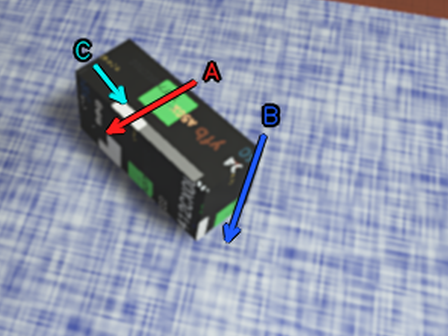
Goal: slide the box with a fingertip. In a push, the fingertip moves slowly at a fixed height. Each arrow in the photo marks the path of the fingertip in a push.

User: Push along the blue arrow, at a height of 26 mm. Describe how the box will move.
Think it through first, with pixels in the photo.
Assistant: The push goes from (263, 136) to (227, 239).
In the photo, it goes mostly down.
The center of mass is at (162, 138).
The push's line passes right of the center of mass.
Pushing down, right of the center of mass, turns it clockwise.
Answer: It slides, and turns clockwise by about 20° (seen from above).
